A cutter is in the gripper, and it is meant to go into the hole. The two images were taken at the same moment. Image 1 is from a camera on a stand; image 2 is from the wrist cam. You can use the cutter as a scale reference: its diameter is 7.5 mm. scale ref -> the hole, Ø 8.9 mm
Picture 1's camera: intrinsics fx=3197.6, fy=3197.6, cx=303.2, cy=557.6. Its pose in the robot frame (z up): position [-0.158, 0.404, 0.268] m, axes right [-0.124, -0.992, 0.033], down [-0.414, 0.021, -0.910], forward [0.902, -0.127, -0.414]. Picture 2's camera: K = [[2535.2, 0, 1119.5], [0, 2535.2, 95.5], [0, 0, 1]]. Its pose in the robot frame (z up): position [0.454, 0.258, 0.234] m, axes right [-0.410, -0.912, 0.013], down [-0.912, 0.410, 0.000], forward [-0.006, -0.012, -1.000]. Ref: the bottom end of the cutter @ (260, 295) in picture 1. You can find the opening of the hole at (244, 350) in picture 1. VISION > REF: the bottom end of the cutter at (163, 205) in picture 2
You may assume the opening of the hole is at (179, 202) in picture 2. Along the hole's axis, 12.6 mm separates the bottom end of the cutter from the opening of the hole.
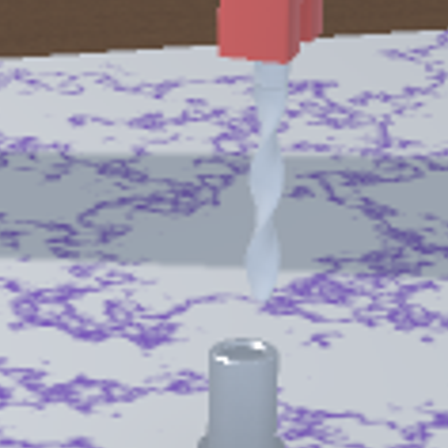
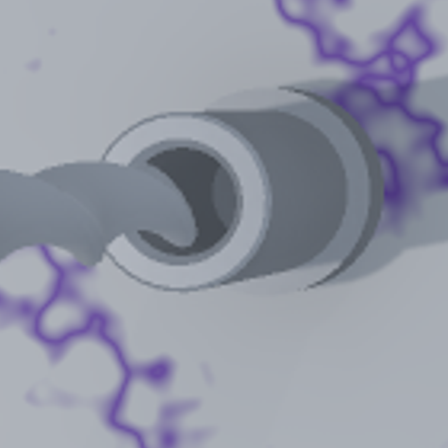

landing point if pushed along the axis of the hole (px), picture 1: (259, 351)

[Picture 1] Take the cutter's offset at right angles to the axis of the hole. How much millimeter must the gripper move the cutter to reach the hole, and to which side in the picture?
3.2 mm to the left

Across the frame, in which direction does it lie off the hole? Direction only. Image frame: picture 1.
right
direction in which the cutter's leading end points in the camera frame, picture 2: [-0.03, 0.00, 1.00]
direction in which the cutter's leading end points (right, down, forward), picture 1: [-0.05, 0.91, 0.41]

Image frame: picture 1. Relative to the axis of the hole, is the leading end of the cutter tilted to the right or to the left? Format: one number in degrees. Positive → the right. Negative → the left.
-1
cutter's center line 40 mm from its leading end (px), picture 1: (269, 112)
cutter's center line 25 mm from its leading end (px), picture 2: (32, 220)
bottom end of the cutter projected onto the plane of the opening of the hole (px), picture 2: (219, 198)

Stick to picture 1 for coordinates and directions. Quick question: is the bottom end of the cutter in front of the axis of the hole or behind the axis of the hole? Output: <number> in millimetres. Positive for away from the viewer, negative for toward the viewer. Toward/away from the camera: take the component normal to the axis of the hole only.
-0.7
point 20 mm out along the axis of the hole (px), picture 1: (246, 261)

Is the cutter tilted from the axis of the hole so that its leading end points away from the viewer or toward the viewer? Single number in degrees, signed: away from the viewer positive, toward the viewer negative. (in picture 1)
0
